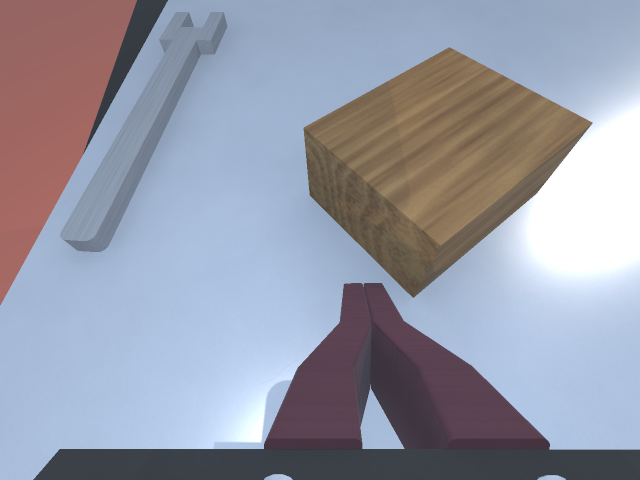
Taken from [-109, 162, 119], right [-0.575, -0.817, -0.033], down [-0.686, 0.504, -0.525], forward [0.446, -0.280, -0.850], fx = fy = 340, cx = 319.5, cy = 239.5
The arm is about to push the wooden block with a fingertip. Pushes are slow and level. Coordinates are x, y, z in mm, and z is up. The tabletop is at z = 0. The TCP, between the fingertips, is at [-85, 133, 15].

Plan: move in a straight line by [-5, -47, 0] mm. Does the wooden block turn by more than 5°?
Yes.

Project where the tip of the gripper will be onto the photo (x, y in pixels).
[476, 248]

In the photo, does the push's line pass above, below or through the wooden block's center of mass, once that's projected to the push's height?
Below it

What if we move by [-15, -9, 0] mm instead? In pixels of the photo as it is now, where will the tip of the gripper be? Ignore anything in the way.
[415, 334]
